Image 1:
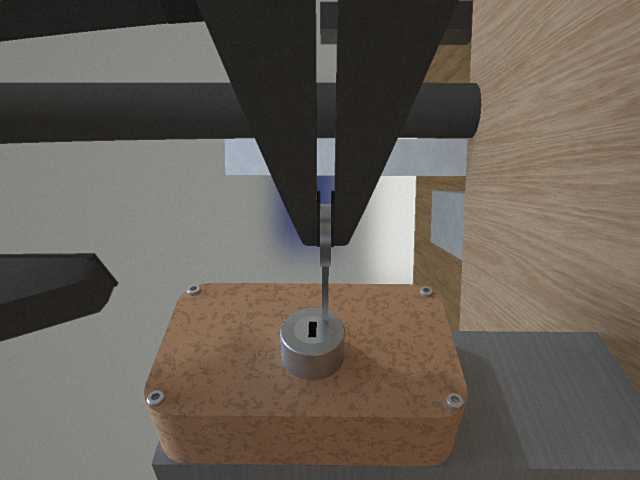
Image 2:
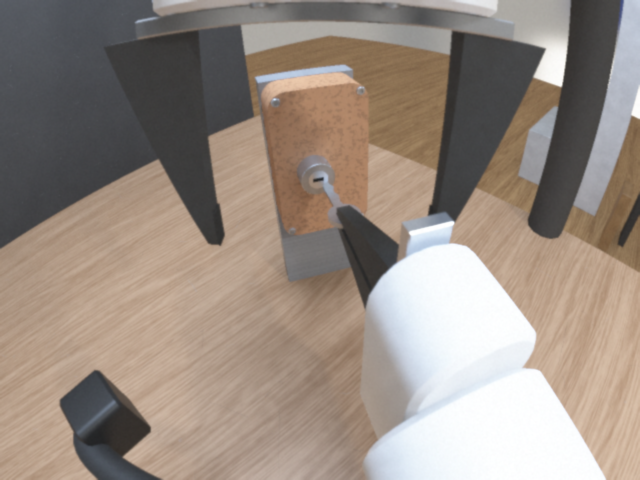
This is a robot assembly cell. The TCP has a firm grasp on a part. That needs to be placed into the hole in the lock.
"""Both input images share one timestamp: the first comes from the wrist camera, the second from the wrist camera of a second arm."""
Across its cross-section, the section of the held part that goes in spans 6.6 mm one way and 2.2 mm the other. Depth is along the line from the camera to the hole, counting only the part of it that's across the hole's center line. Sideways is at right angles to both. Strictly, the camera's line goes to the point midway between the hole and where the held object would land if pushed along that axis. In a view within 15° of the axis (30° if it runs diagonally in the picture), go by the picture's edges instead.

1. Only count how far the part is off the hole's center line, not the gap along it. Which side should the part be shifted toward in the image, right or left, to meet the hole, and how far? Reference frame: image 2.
Left, 3.1 mm

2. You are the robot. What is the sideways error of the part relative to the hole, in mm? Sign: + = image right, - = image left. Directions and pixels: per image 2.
+3.1 mm

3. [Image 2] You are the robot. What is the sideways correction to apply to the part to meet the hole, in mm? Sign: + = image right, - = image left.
-3.1 mm

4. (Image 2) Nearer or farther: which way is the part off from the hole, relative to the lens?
Farther
